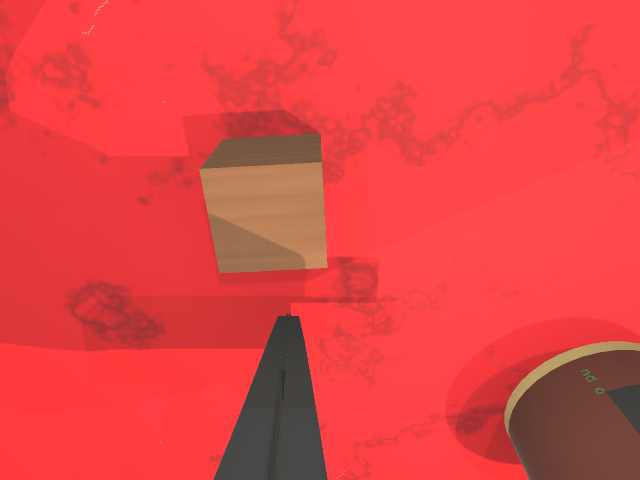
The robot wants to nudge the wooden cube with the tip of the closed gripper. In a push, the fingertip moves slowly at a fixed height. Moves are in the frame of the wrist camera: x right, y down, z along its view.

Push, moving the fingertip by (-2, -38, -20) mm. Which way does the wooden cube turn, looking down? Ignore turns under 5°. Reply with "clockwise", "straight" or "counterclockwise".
straight

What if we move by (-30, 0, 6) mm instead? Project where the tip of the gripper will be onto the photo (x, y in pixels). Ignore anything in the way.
(211, 326)

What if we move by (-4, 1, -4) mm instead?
(278, 333)

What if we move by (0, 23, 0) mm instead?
(288, 394)
